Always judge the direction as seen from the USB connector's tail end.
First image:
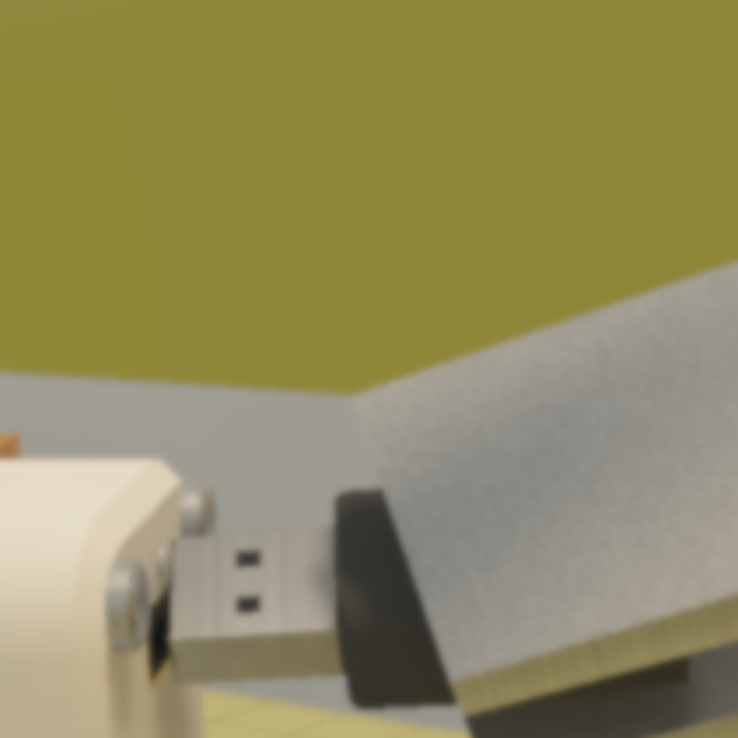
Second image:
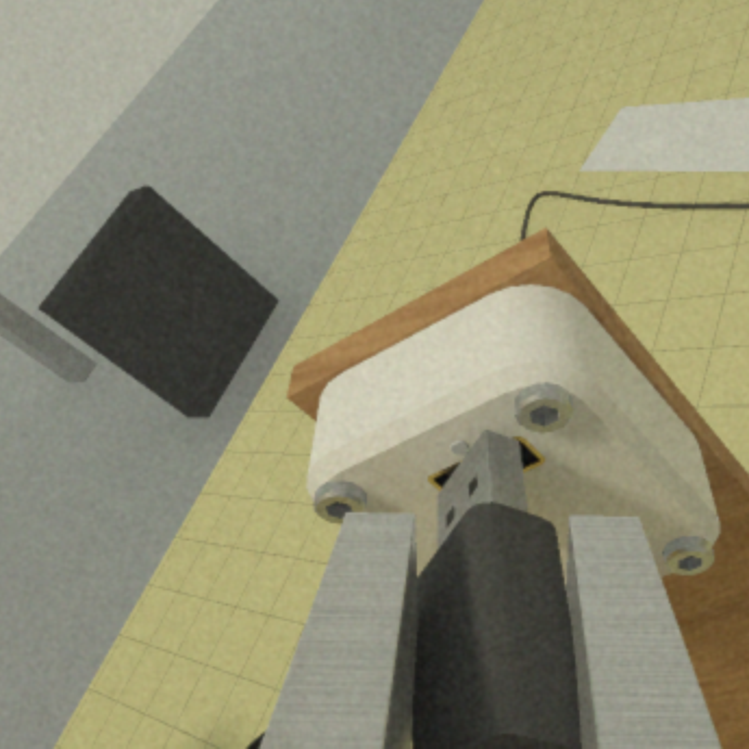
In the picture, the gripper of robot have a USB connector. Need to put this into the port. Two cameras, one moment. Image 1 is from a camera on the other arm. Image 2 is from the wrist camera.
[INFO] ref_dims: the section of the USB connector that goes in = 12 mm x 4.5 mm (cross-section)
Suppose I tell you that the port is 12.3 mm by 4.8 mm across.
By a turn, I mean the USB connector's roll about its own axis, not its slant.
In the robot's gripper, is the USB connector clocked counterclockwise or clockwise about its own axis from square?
clockwise

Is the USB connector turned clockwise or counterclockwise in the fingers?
clockwise
